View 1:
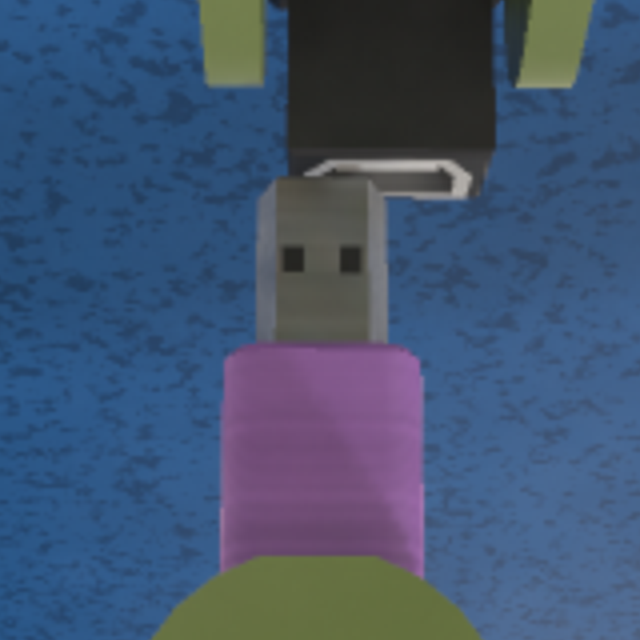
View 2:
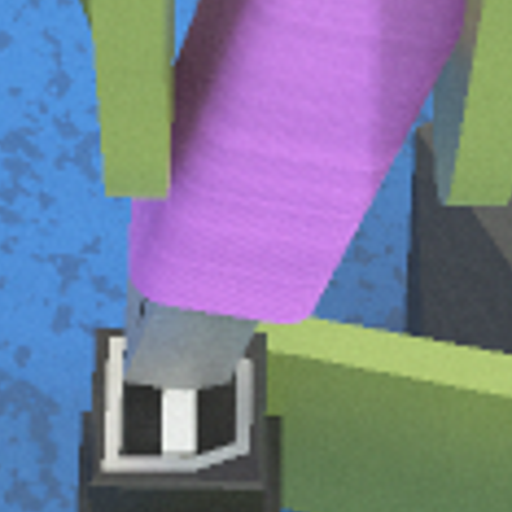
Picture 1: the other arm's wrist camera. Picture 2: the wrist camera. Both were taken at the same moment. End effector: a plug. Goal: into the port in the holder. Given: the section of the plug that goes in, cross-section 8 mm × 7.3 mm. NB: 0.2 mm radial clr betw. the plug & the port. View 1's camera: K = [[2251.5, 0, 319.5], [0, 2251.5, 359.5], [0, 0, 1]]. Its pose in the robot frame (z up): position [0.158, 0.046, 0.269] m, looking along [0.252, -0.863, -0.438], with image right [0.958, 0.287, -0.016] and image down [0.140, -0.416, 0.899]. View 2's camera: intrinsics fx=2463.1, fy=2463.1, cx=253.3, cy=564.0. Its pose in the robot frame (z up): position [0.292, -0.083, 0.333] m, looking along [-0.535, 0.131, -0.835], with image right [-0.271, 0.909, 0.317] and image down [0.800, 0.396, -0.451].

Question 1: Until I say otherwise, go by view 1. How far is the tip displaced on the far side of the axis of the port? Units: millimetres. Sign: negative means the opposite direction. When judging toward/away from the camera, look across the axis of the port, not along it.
0
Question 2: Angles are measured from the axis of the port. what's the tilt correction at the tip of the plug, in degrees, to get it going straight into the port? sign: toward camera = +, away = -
+14°
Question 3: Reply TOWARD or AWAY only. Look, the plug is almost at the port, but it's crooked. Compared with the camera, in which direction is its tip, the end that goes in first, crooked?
AWAY
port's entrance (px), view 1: (387, 178)
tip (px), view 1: (321, 202)
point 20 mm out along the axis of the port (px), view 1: (386, 497)
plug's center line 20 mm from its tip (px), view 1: (321, 504)
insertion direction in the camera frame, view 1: [0.01, -0.99, 0.15]
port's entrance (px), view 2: (178, 404)
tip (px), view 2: (176, 341)
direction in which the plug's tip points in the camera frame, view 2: [-0.27, 0.44, 0.86]
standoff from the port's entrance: 2 mm
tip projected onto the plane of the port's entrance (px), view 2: (176, 353)
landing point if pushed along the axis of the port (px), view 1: (321, 178)
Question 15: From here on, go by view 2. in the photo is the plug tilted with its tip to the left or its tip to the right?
left
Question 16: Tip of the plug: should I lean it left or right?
Right.
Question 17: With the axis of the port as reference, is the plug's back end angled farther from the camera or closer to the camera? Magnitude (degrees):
closer, 1°
